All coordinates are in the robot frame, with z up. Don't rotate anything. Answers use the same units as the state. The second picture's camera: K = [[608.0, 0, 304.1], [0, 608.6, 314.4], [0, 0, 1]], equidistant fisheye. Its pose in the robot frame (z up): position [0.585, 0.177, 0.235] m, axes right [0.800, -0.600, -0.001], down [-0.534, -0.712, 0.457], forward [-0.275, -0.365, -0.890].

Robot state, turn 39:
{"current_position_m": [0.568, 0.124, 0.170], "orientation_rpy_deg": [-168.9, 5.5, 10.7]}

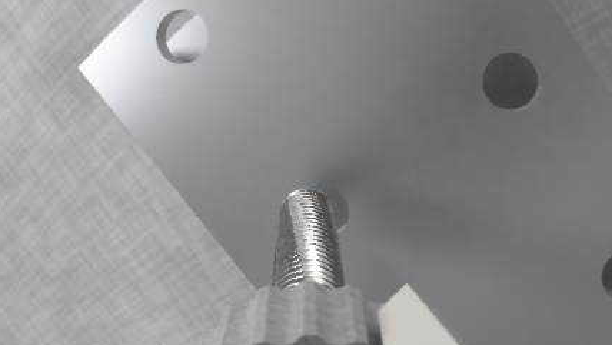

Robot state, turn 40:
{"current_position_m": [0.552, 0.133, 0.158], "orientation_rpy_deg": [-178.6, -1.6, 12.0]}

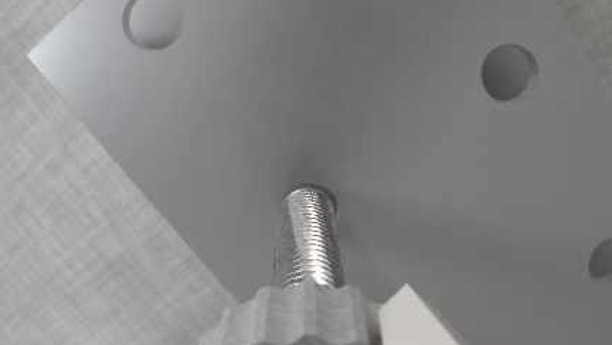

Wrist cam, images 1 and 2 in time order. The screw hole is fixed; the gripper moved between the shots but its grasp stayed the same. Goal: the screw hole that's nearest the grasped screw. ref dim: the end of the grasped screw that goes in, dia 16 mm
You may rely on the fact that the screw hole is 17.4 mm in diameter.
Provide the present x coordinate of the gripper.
0.552 m
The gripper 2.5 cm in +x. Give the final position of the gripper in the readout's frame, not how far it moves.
[0.577, 0.133, 0.158]
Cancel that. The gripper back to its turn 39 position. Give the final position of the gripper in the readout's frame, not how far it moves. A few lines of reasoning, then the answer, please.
Now at [0.552, 0.133, 0.158]
Move by [0.016, -0.009, 0.012]
x: 0.552 + 0.016 = 0.568
y: 0.133 - 0.009 = 0.124
z: 0.158 + 0.012 = 0.170
Answer: [0.568, 0.124, 0.170]
